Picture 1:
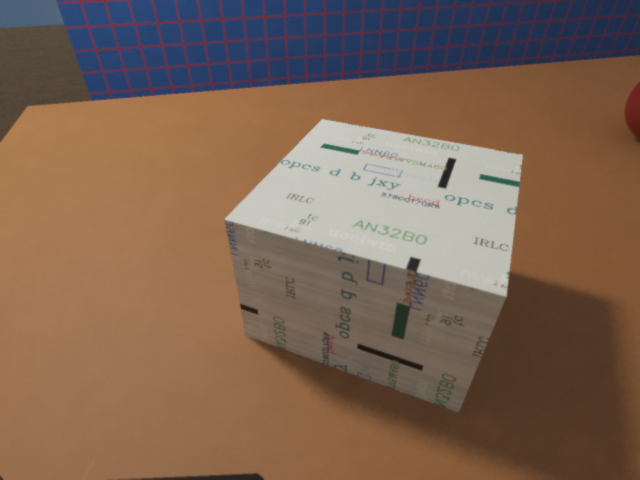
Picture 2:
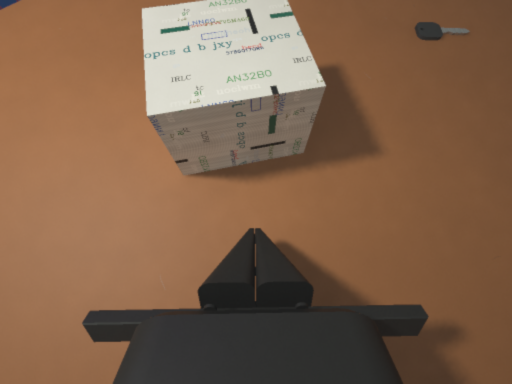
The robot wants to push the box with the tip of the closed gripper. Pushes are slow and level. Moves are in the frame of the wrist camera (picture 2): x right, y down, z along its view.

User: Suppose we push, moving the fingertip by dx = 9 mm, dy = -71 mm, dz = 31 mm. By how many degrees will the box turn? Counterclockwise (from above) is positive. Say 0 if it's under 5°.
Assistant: 13

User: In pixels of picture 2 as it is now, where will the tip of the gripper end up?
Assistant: (268, 131)

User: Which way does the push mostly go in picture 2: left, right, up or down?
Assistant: up

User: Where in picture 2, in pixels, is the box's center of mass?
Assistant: (230, 87)

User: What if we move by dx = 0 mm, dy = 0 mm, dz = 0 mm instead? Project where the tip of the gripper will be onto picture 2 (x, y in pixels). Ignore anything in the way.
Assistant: (254, 238)
